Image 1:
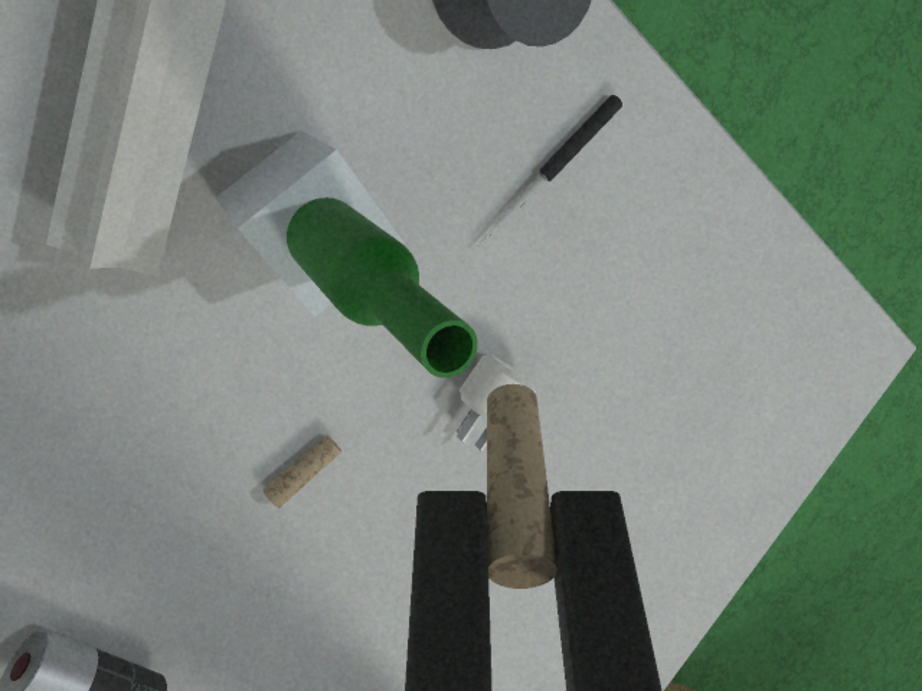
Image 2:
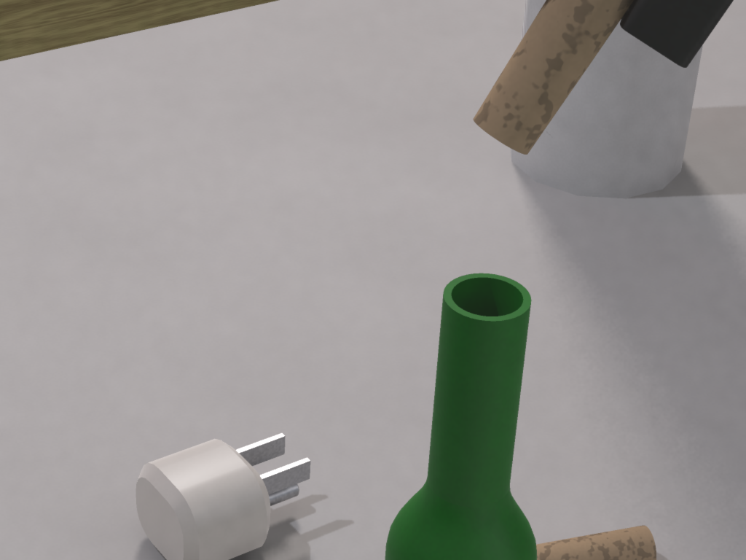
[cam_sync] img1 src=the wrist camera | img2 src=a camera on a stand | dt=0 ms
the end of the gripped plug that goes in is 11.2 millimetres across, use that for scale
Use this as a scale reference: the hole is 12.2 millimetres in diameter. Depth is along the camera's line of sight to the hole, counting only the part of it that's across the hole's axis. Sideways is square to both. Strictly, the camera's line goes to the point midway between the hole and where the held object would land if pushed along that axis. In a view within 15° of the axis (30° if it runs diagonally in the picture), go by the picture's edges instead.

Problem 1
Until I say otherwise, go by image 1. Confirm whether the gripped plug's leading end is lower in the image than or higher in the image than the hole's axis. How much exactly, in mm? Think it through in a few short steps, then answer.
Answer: Tip at [511, 400], hole at [449, 349]
Gap along the axis ≈ 30.8 mm
Pushed straight in, it lands at [451, 346]
Its miss has a component of 3.2 px toward the top of the picture
Scale that way ≈ 4.18 px/mm
Offset = 3.2 / 4.18 = 0.8 mm
So: 0.8 mm higher
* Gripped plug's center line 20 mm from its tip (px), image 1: [516, 481]
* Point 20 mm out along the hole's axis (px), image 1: [487, 383]
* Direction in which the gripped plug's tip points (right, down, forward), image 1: [0.00, -0.70, 0.71]
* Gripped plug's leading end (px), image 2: [500, 136]
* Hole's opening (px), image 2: [487, 296]
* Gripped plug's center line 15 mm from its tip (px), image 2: [552, 57]
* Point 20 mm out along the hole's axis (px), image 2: [497, 193]
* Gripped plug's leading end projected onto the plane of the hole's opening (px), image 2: [484, 298]
